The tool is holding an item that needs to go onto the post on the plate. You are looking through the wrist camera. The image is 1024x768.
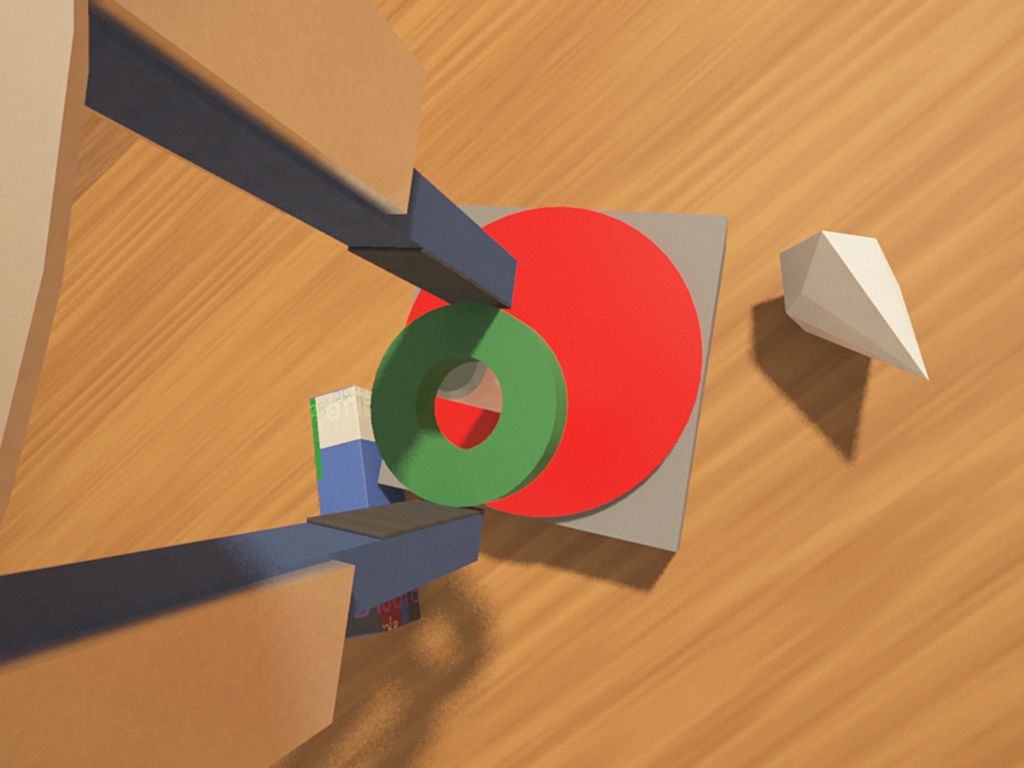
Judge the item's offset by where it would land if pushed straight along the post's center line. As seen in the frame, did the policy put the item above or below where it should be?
Below

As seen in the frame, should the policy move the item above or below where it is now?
Above

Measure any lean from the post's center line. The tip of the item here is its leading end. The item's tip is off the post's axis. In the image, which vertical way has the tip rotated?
Up

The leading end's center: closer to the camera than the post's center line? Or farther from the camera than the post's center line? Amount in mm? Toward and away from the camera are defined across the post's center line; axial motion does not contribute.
13.4 mm closer

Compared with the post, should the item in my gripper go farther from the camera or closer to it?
It should go farther from the camera.
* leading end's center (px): (474, 405)
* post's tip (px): (450, 362)
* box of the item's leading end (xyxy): [392, 311, 567, 502]
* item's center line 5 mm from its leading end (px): (465, 404)
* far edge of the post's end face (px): (425, 354)
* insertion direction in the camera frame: [0.32, 0.13, 0.94]
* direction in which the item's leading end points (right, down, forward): [0.34, 0.10, 0.93]
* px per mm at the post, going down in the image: 4.0
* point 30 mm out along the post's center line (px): (387, 337)

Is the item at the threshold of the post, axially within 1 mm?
no
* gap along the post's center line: 7.6 mm
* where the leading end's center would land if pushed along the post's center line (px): (486, 408)
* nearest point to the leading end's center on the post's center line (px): (436, 356)
